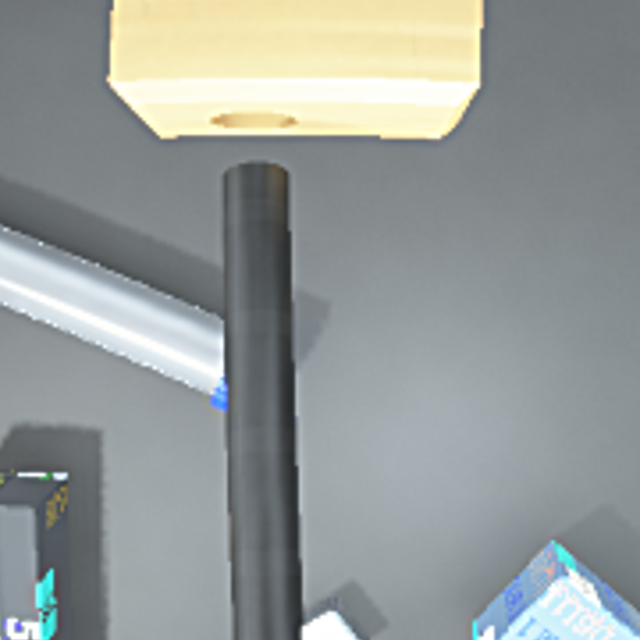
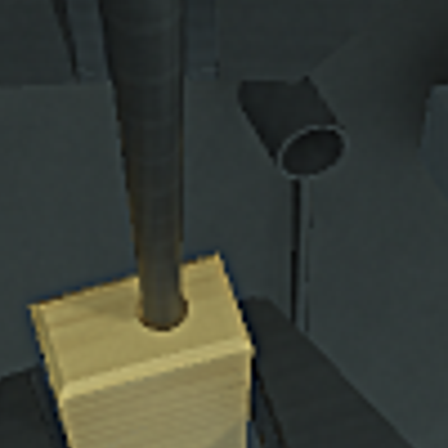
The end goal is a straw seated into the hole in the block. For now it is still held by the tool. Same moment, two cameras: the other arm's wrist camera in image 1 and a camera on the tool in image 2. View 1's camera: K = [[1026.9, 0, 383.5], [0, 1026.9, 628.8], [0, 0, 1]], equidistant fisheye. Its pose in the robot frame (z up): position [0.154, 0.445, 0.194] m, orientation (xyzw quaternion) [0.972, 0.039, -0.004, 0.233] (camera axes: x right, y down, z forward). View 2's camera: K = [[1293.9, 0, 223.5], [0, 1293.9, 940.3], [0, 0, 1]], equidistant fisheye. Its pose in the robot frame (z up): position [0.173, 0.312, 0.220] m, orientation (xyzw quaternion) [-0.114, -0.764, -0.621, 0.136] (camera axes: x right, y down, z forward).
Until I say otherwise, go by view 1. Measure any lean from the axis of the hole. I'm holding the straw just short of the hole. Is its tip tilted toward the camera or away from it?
Away from the camera.
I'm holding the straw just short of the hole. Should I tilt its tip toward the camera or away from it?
Toward the camera.
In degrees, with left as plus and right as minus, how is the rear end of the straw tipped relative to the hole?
-2°
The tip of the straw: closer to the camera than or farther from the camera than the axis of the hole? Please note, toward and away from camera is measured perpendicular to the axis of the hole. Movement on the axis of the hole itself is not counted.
Closer
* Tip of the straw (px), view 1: (255, 176)
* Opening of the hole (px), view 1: (253, 120)
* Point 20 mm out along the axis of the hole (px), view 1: (248, 369)
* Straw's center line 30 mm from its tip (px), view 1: (266, 566)
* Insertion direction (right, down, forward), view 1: [0.02, -0.96, -0.28]
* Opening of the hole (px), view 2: (162, 308)
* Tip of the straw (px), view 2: (161, 305)
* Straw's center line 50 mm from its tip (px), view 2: (154, 187)
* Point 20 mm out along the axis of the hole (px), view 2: (156, 230)
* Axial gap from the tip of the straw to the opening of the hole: 4.9 mm
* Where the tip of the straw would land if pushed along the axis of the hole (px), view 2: (163, 322)
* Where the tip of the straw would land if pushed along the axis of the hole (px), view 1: (257, 115)
